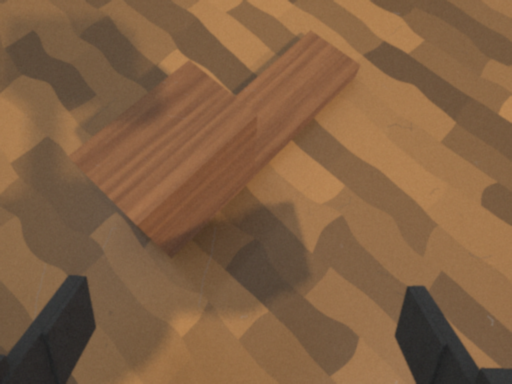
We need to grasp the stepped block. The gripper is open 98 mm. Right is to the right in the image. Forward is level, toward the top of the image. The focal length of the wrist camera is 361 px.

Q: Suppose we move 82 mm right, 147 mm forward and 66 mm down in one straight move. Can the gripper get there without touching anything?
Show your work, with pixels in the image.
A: Path of the gripper's tip: (247, 306) to (377, 72)
Height above the table: 63 mm to -2 mm
After 24 mm, a finger hits the stepped block at (136, 224).
Answer: No.
